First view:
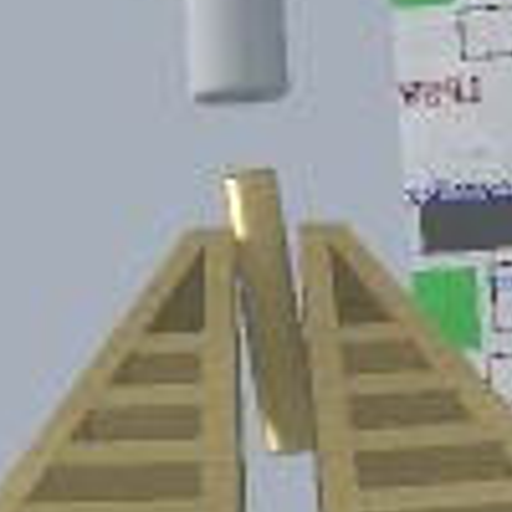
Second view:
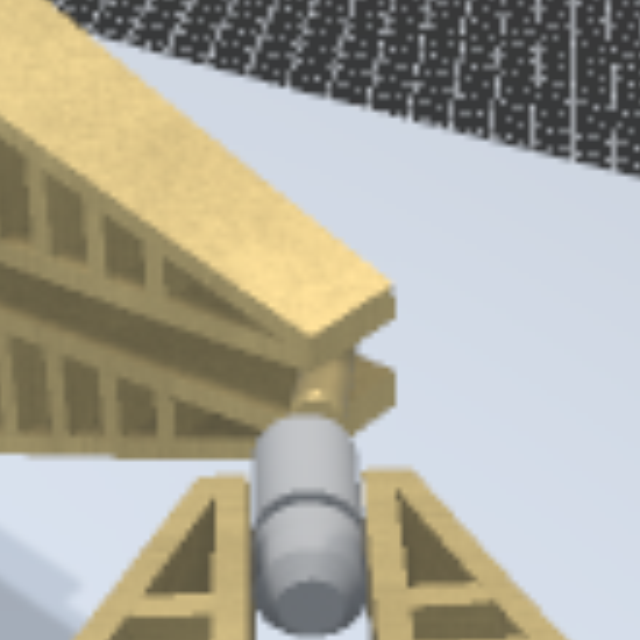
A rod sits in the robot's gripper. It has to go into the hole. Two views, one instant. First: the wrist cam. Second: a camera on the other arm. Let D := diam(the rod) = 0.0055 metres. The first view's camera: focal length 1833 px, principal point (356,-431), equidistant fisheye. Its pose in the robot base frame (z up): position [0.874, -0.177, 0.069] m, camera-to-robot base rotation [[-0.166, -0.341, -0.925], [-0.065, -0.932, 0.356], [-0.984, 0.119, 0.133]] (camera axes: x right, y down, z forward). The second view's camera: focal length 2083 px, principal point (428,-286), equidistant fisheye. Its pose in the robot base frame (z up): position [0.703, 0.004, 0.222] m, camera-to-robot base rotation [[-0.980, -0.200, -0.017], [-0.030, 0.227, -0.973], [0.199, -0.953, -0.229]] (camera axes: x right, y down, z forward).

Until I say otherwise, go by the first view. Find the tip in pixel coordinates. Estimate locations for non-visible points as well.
(248,170)

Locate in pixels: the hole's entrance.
(239,97)

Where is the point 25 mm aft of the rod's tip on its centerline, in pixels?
(287,418)

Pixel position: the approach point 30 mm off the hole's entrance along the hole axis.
(257,399)

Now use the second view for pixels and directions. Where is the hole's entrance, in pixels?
(304,455)

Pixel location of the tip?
(315,418)

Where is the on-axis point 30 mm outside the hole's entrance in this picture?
(298,303)

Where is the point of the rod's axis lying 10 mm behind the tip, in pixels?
(325,374)

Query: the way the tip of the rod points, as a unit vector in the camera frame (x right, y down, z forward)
[-0.05, 0.13, -0.99]

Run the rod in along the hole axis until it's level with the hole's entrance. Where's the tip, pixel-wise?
(318,458)

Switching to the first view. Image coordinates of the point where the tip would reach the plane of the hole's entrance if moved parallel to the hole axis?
(244,99)

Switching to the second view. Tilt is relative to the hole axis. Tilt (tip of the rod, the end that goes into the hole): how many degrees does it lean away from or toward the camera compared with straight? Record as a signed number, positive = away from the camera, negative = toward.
-5.4°

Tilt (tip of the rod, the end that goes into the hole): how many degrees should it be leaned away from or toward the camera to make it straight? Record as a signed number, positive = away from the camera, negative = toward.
5.4°

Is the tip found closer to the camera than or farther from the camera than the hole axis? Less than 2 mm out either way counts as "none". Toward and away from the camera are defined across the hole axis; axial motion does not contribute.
none

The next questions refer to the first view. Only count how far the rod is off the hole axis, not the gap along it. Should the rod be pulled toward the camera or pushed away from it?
pulled
